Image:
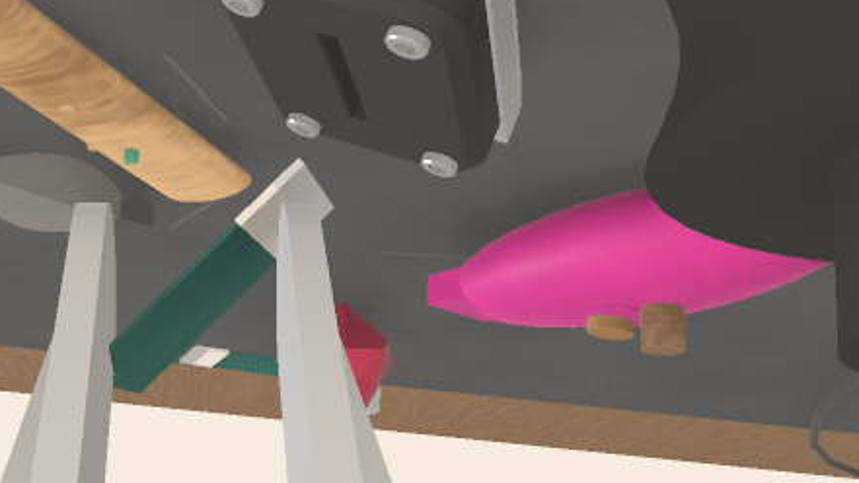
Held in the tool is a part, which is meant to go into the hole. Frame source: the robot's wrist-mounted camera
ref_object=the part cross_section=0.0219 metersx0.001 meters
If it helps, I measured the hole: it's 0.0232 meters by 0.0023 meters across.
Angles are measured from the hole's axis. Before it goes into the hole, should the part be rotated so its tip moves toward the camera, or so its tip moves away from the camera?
It should be rotated so its tip moves away from the camera.

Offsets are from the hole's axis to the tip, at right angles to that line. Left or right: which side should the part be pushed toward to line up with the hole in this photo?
left

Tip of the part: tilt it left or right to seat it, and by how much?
Left by 23°

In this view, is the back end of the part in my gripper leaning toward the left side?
Yes

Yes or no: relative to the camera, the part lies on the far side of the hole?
Yes

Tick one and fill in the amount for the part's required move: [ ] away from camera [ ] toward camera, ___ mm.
Toward camera, 3 mm

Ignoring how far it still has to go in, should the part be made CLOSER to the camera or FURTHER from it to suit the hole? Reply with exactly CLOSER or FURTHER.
CLOSER
